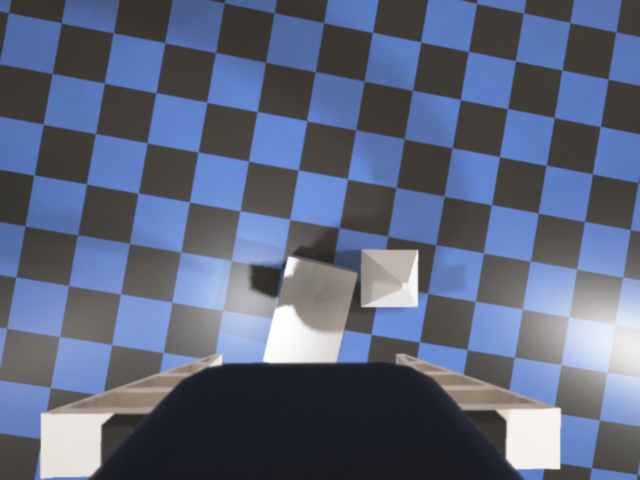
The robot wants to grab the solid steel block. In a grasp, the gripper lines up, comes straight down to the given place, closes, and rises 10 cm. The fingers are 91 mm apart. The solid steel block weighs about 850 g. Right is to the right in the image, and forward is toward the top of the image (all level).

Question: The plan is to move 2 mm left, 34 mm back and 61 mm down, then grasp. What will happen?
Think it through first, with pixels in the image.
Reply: Open fingertips: [246, 368] and [367, 368]
Their height above the table: 16 mm
Way in: clear.
The fingers overlap it by 13 mm from their tips.
They meet a corner or a slope.
That's too steep for friction to hold.
Answer: It slips out as the fingers close.

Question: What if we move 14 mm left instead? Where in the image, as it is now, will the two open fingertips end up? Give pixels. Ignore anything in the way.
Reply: [193, 359] and [368, 359]

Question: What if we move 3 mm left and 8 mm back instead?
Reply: [216, 375] and [390, 374]

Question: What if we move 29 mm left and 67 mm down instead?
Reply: [212, 320] and [331, 321]

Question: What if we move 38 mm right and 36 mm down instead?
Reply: [298, 334] and [434, 334]

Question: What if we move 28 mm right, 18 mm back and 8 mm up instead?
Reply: [273, 403] and [455, 401]

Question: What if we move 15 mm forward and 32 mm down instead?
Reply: [238, 313] and [380, 314]

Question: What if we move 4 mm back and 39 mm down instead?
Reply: [241, 338] and [377, 338]
